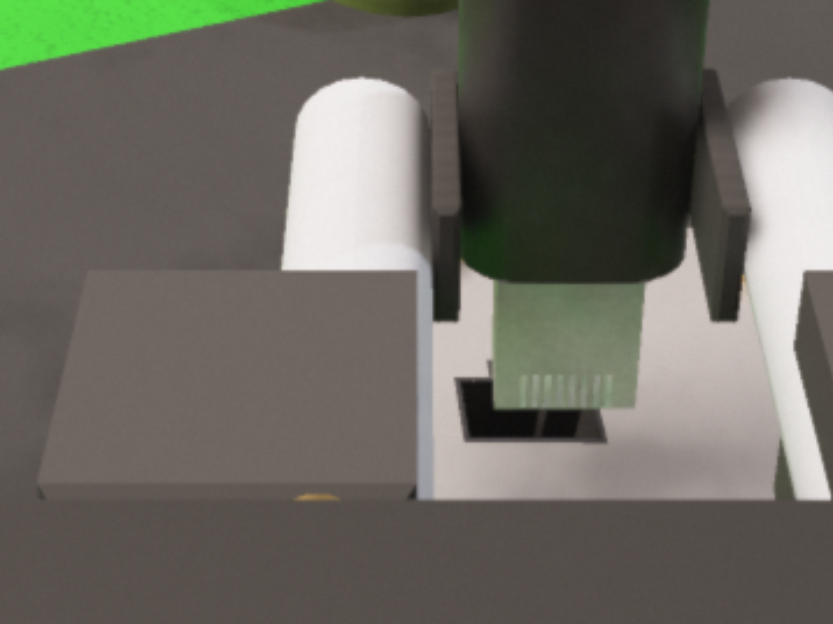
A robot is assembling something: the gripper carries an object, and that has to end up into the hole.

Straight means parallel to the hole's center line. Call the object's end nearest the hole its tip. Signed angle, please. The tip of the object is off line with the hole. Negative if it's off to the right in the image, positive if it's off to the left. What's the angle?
-7°
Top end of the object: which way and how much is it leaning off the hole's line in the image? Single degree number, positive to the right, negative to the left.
-7°
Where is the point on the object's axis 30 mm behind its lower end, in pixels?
(578, 83)
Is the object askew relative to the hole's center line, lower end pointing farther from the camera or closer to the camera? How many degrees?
Closer, 2°
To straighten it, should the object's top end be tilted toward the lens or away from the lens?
Toward the lens, 2 degrees.
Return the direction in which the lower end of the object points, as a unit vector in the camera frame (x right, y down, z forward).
[0.00, 0.85, 0.53]
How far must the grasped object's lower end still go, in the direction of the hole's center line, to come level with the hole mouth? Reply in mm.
10.3 mm
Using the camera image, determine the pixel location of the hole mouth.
(529, 409)
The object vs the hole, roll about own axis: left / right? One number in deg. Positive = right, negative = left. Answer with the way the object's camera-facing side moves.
-6
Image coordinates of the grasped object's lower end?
(562, 383)
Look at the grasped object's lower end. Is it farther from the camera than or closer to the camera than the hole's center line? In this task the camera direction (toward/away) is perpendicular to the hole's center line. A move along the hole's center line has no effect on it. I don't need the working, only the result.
Closer
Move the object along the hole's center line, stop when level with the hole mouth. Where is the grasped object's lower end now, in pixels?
(543, 467)
